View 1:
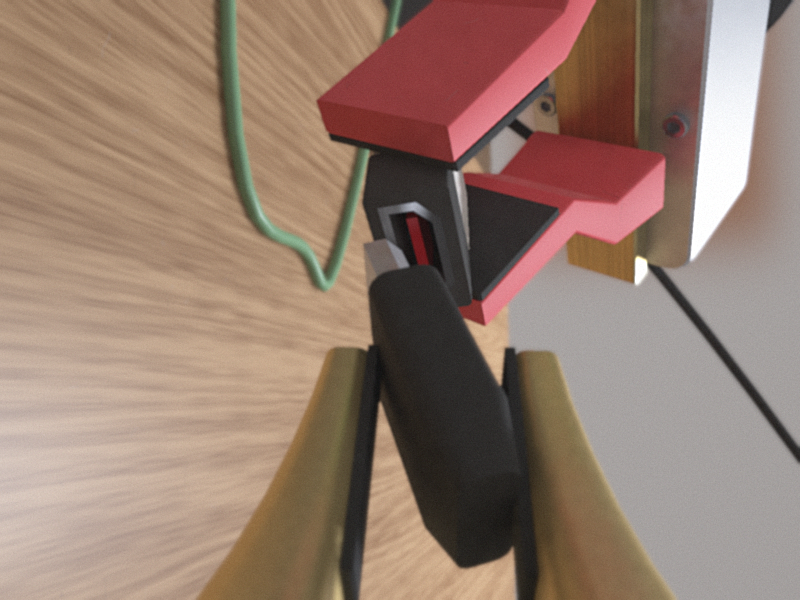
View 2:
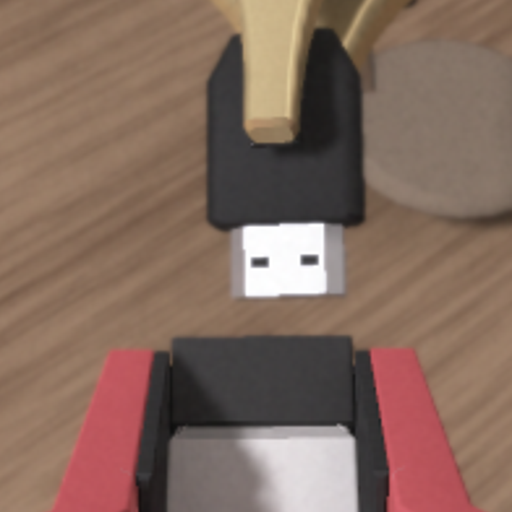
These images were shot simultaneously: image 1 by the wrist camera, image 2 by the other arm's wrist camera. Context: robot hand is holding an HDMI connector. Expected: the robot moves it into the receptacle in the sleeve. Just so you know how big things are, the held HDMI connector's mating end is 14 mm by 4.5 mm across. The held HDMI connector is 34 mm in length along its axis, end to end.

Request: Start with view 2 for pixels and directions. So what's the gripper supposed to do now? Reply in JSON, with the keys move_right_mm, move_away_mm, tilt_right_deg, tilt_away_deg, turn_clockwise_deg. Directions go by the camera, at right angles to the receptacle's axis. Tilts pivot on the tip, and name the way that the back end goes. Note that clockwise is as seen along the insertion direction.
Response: {"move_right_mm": -3.2, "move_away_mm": -3.6, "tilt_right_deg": 0, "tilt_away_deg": 19, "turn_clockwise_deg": -11}
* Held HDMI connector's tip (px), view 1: (384, 285)
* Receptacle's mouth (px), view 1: (420, 255)
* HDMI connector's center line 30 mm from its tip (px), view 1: (471, 487)
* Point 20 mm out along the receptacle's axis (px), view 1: (416, 370)
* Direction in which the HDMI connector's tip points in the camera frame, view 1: [-0.27, -0.61, 0.74]
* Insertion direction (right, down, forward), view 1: [0.04, -0.68, 0.73]
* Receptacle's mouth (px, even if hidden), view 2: (262, 354)
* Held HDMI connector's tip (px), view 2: (288, 297)
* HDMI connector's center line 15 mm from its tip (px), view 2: (286, 179)
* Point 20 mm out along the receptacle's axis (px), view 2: (261, 204)
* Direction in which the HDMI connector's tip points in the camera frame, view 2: [0.01, 0.98, -0.19]
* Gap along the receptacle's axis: 9 mm
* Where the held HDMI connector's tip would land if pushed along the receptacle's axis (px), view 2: (289, 364)
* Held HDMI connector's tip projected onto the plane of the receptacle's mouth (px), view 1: (388, 240)
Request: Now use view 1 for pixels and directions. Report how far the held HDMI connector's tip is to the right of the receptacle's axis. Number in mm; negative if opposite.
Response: -4
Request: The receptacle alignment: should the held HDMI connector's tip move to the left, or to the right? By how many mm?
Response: Right, 4 mm
